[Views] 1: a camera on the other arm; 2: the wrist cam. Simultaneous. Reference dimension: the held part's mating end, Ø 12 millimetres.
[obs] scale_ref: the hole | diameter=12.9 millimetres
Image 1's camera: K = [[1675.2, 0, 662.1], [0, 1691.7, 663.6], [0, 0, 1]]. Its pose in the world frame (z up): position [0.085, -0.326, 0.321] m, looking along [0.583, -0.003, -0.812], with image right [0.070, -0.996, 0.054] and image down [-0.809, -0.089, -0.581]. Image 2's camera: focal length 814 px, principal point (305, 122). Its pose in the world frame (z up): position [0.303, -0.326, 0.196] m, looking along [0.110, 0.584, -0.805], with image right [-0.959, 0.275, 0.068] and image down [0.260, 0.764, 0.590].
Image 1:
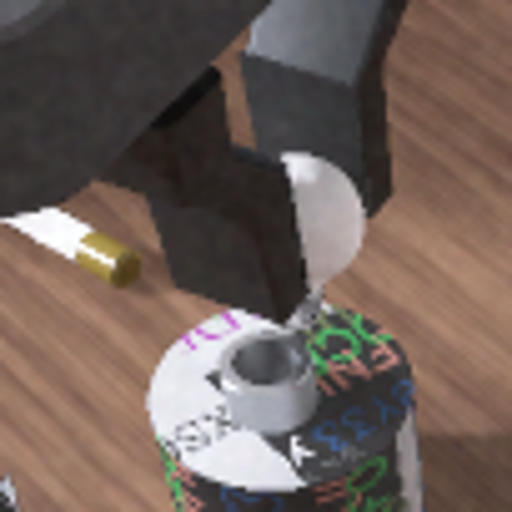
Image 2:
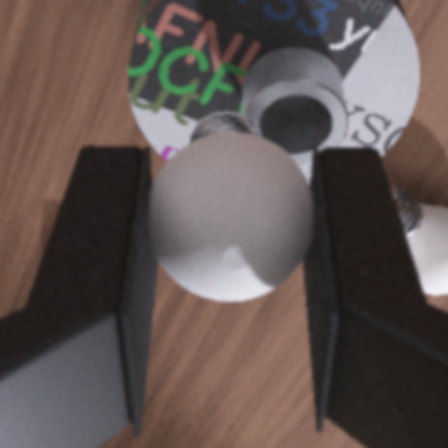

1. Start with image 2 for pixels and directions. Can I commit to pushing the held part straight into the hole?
Not yet. Tilt the held part's back end 4° left and 14° farther from the camera, pivoting on its leading end. Shift the held part 12.2 mm right. Then guide it straight in.
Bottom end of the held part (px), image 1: (290, 307)
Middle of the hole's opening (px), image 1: (265, 361)
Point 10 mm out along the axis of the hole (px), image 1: (257, 323)
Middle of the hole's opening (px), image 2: (296, 125)
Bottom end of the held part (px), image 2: (224, 141)
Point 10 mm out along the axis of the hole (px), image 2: (299, 161)
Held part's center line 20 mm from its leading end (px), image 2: (229, 195)
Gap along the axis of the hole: 3.6 mm
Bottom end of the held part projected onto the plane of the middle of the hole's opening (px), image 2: (225, 129)
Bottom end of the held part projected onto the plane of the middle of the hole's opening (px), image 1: (293, 321)
